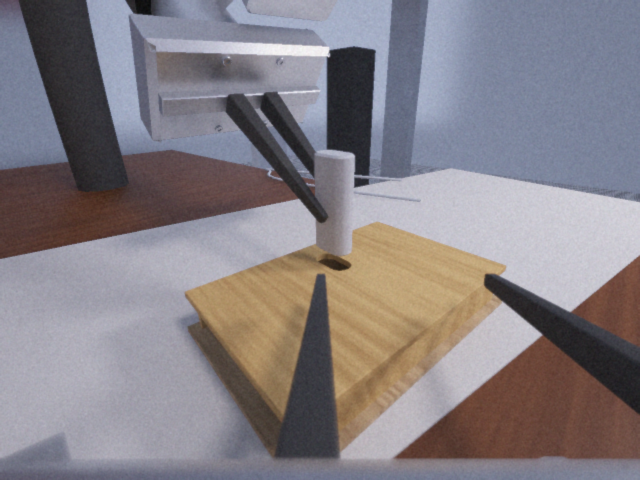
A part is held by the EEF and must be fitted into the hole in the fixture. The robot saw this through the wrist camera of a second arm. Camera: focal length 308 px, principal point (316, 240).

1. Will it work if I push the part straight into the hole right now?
Yes. It's lined up and straight, so push it straight in.
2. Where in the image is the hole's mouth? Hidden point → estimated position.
(333, 261)
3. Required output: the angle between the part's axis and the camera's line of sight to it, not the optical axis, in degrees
64
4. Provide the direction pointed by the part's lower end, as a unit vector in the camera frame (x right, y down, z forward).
[0.02, 0.91, 0.42]
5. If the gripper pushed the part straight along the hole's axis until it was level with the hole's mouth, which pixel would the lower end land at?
(333, 261)
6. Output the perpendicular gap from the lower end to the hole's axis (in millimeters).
0.1
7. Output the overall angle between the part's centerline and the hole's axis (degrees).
0
